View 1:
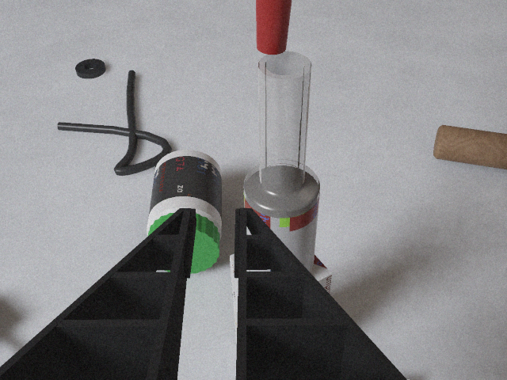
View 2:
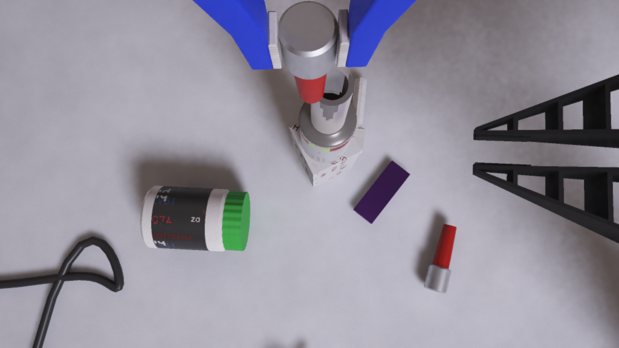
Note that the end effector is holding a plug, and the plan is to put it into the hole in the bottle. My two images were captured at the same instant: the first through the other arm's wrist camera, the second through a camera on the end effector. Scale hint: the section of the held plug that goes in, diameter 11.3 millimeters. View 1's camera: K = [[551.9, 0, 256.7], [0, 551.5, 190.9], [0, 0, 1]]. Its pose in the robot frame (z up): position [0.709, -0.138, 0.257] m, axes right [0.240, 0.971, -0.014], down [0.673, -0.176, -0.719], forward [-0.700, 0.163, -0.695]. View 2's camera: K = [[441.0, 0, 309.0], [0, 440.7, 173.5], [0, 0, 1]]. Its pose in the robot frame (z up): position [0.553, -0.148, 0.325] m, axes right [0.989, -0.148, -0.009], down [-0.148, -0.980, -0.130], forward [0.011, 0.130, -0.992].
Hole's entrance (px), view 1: (284, 64)
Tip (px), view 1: (271, 47)
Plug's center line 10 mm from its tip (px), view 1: (272, 16)
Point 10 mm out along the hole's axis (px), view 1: (285, 34)
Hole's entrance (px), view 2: (332, 84)
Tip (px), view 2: (311, 91)
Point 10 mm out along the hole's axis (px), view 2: (333, 74)
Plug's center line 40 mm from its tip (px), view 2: (308, 39)
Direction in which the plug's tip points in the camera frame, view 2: [0.02, 0.17, 0.98]
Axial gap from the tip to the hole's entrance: 1.7 mm
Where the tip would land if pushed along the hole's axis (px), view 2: (311, 93)
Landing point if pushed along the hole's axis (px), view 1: (271, 52)
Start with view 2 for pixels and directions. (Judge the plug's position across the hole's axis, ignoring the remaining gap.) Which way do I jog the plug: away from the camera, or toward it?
away
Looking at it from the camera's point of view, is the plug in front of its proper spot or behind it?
front
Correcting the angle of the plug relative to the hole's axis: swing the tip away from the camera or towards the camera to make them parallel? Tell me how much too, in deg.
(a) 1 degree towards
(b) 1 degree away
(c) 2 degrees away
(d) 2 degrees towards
c
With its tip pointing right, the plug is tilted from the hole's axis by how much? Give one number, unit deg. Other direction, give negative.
+1
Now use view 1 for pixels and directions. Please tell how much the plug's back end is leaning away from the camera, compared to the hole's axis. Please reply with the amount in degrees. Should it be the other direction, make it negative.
+1
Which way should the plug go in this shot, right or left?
It should go right.
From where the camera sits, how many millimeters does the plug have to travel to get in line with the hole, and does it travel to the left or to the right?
4.2 mm, to the right
